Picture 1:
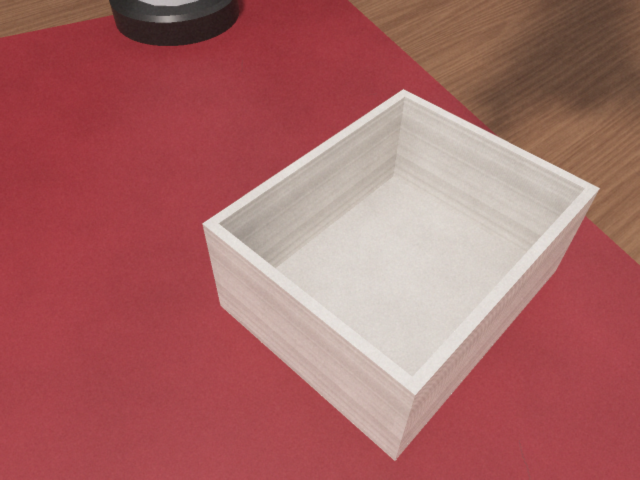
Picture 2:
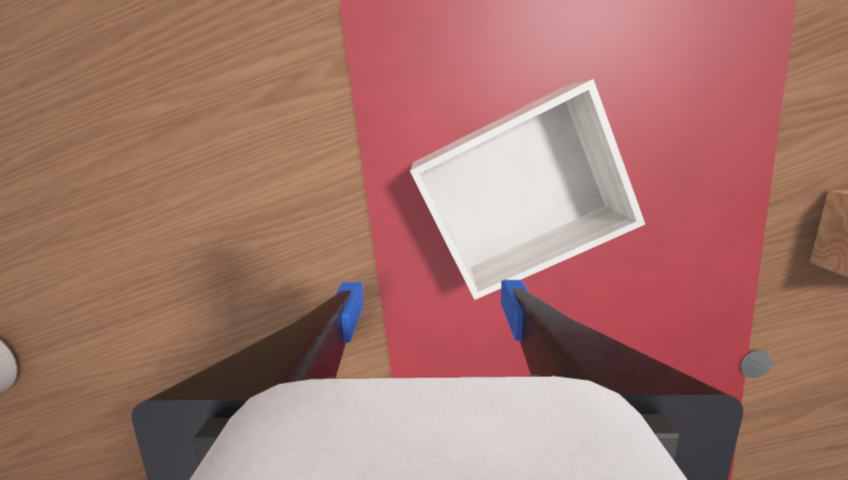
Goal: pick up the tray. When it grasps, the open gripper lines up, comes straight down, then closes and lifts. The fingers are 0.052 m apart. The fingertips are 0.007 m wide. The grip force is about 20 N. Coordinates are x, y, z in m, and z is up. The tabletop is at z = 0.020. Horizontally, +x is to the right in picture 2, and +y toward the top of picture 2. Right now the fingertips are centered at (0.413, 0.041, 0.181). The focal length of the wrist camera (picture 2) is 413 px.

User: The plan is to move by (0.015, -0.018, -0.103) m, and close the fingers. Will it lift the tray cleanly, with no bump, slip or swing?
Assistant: No

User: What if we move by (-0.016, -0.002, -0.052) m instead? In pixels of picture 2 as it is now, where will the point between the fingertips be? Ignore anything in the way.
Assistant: (398, 253)

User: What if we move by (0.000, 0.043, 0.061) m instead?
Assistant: (434, 219)

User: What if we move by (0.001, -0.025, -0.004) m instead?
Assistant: (432, 345)

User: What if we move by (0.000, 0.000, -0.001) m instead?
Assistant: (431, 292)
